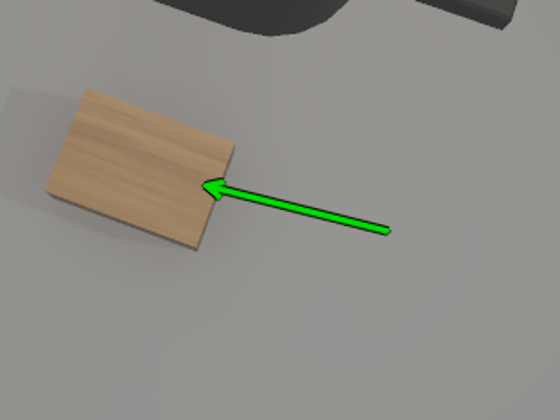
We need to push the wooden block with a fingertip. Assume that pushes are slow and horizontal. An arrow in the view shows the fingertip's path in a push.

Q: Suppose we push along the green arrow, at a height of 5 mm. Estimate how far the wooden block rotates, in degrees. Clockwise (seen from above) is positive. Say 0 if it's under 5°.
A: 0
